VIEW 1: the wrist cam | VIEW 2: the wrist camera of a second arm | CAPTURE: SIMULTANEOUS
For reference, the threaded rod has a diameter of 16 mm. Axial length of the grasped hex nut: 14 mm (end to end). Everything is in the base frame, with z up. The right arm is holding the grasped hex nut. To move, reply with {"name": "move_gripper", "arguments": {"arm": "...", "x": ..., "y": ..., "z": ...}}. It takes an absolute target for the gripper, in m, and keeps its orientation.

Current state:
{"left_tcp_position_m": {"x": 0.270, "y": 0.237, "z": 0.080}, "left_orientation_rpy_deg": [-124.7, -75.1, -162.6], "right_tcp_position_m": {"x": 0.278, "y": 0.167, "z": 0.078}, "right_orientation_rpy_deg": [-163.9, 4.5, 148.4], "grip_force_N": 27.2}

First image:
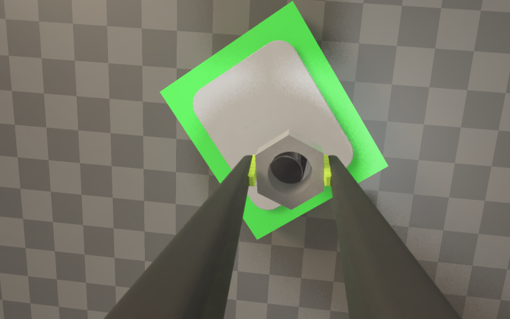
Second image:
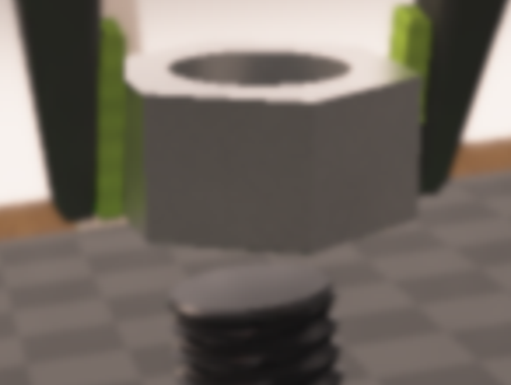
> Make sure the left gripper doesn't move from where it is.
{"name": "move_gripper", "arguments": {"arm": "left", "x": 0.270, "y": 0.237, "z": 0.080}}
